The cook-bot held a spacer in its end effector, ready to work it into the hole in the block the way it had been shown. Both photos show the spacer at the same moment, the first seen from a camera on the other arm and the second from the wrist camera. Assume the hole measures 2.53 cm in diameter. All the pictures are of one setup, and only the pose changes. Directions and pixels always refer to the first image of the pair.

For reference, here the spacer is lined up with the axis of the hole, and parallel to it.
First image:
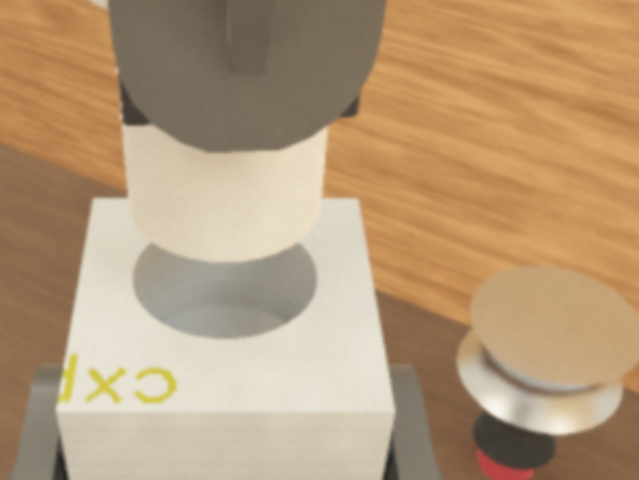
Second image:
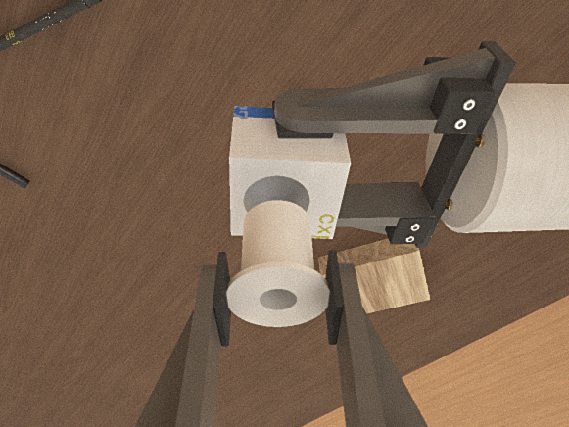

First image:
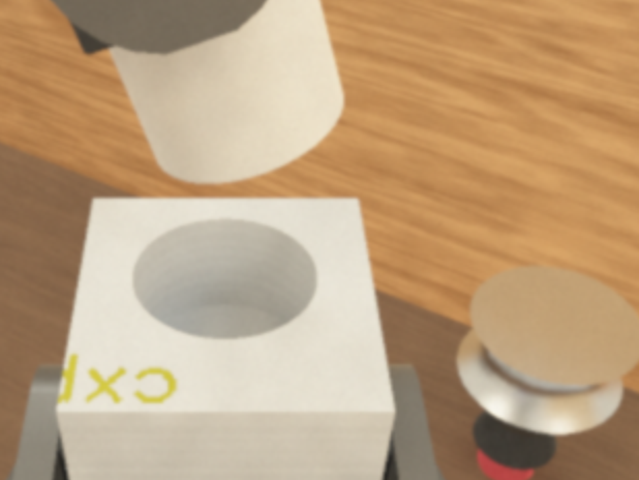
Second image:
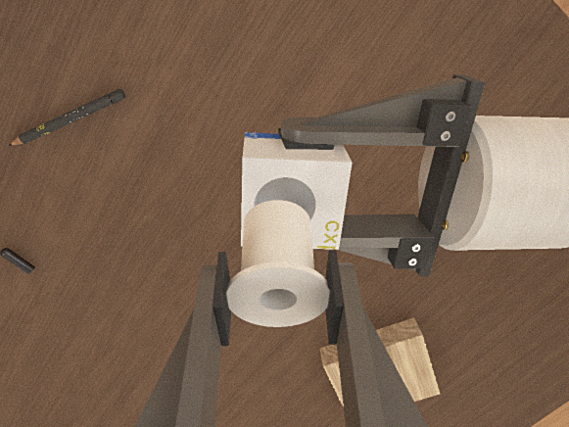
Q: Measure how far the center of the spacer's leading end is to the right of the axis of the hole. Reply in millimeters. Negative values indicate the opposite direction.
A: 3

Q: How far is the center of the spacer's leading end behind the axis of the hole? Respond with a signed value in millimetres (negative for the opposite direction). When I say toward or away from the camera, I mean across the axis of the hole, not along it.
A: 4

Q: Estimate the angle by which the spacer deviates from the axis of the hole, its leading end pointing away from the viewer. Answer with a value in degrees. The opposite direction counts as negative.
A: 0
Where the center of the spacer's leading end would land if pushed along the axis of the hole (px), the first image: (244, 255)
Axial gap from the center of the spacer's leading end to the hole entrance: 21 mm

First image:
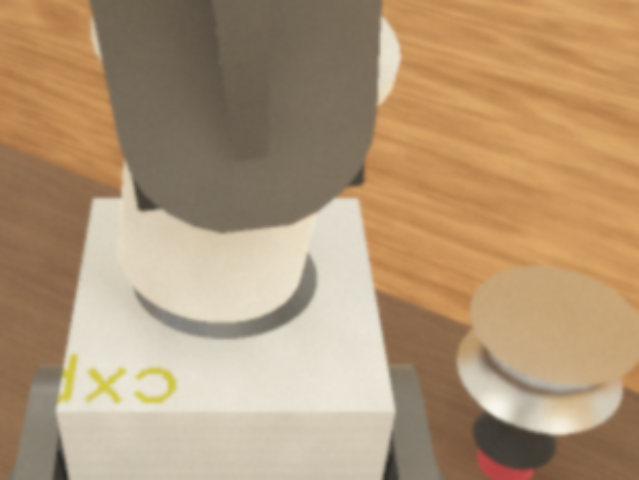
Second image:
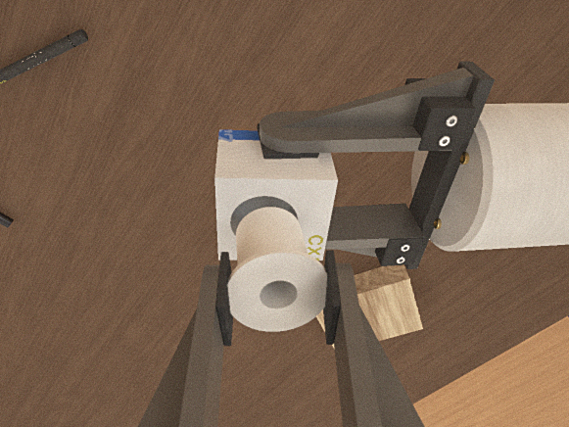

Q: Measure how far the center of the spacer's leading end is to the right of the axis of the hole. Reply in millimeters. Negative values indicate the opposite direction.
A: -2

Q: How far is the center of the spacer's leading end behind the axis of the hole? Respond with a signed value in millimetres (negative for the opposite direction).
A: -2

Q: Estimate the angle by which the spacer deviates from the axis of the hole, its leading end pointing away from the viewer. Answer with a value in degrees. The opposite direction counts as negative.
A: 3
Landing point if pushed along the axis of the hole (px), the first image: (211, 282)
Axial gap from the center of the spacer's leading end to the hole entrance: 5 mm
